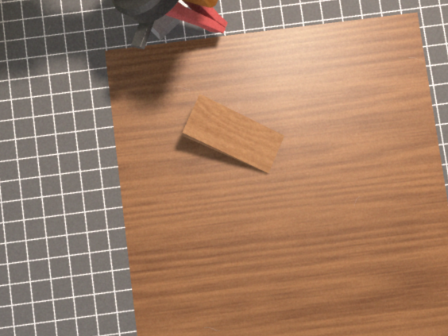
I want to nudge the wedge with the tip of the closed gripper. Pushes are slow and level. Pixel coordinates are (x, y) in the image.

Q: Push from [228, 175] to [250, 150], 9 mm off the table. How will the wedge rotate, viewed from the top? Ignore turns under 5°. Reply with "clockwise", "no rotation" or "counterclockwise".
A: counterclockwise
